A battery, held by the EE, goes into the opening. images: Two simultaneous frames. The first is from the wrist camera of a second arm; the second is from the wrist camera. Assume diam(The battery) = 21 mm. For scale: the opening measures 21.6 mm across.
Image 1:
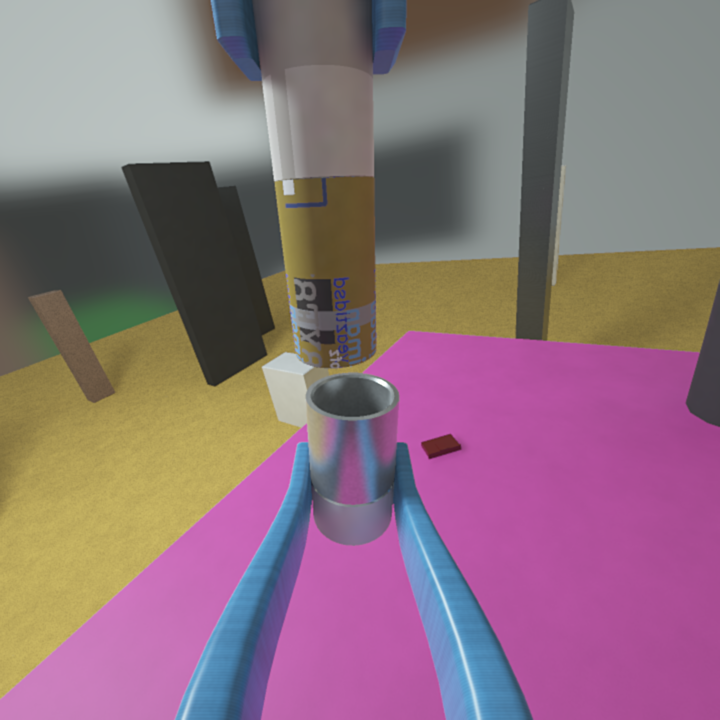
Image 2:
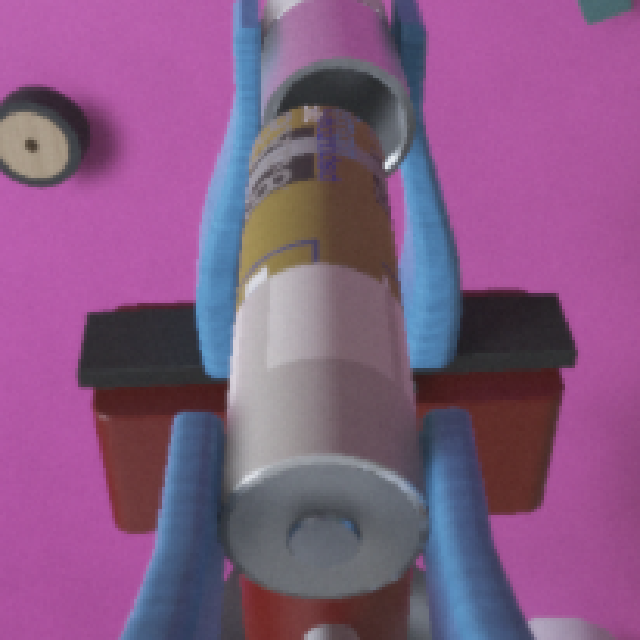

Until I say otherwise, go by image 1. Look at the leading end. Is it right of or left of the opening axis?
Left
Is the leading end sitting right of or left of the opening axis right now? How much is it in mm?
Left, 4.2 mm
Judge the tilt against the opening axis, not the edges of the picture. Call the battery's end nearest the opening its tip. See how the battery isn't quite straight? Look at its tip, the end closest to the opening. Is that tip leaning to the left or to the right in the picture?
Right
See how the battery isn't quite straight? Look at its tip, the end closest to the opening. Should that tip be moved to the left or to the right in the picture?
Left
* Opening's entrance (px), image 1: (352, 393)
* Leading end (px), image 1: (336, 351)
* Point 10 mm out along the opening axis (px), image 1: (352, 360)
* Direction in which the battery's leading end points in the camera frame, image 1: [0.04, 0.91, 0.42]
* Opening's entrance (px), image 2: (339, 129)
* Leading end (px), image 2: (317, 164)
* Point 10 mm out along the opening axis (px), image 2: (343, 159)
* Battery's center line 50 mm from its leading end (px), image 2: (321, 390)
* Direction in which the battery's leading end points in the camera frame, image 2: [-0.02, -0.51, 0.86]
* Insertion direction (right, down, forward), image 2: [-0.06, -0.50, 0.87]
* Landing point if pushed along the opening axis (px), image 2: (313, 127)
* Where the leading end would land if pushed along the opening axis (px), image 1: (337, 392)
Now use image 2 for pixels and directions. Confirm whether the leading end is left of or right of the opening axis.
Left
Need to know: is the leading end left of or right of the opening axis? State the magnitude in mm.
Left, 4.1 mm
